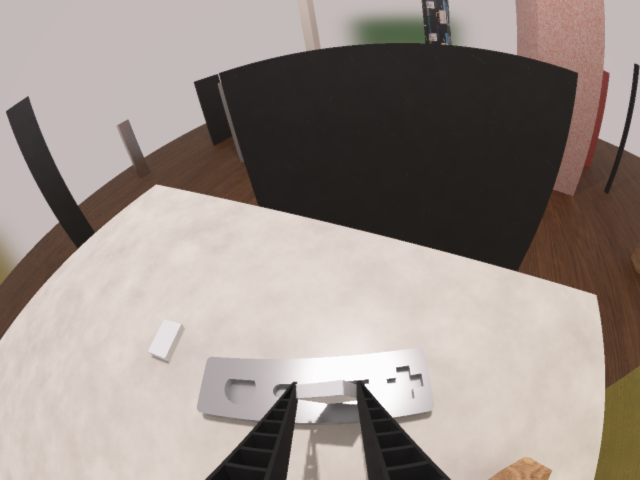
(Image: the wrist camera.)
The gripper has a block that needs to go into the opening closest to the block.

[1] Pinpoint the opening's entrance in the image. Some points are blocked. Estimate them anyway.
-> [347, 389]
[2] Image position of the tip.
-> [345, 396]
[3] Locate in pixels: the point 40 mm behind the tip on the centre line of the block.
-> [320, 390]
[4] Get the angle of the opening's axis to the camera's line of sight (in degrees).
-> 15.5 degrees
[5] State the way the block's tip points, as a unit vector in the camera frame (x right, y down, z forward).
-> [0.42, 0.59, 0.69]
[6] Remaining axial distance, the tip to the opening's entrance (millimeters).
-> Can't tell exactly from this far: probably 4 to 25 mm. A closer look would help.
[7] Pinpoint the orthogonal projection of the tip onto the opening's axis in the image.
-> [346, 383]
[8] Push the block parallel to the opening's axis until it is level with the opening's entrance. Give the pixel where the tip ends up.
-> [346, 401]
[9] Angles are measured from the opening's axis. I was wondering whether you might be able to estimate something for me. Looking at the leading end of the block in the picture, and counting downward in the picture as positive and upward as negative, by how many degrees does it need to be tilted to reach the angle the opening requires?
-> +7.4°
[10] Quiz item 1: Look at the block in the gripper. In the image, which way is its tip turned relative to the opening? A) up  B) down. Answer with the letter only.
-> A
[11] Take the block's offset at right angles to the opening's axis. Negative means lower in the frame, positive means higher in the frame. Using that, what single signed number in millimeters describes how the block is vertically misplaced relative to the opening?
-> -9.6 mm
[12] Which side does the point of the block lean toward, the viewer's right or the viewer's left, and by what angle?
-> The viewer's right, 16.6°
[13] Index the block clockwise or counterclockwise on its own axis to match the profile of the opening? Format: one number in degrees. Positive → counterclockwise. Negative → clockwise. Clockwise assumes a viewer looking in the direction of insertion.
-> 0.0
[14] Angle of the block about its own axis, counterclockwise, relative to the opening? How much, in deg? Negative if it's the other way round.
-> 0.0
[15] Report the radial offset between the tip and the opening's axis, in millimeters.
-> 9.6 mm
